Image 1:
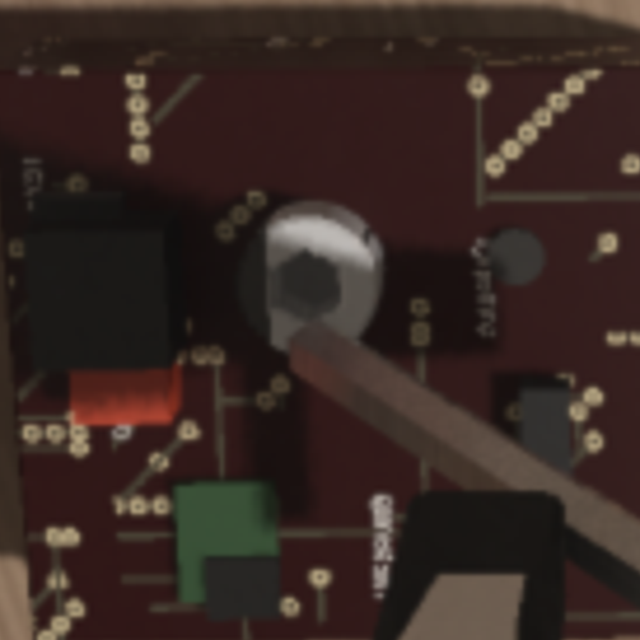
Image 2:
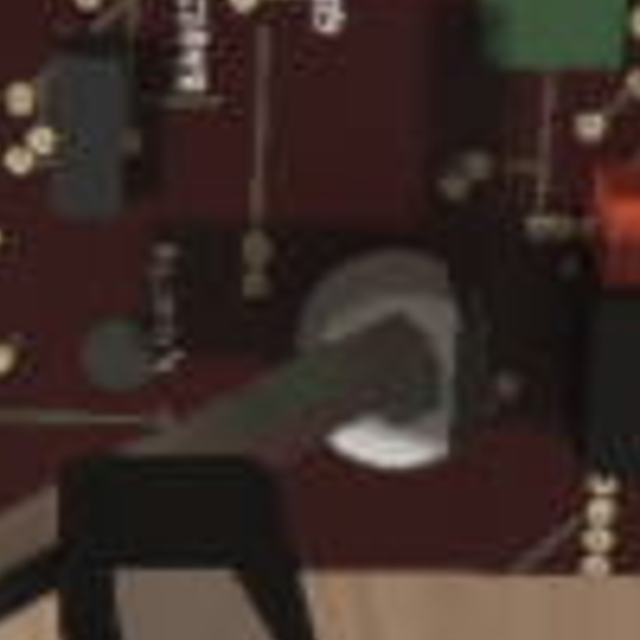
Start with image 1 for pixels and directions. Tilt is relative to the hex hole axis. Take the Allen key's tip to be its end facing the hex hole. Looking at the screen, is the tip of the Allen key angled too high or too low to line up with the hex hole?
Too high
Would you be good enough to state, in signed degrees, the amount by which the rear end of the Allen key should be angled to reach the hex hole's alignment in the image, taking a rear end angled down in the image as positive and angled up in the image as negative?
-6°
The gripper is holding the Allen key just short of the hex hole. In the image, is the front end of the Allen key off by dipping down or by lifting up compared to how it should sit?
up
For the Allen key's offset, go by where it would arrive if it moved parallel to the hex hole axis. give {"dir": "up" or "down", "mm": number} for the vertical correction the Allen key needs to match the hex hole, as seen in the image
{"dir": "up", "mm": 4}
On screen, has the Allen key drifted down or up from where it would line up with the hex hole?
Down
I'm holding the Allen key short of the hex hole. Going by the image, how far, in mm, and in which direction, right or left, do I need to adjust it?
1 mm, left
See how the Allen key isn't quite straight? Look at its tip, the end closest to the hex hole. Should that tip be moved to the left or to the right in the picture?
Right
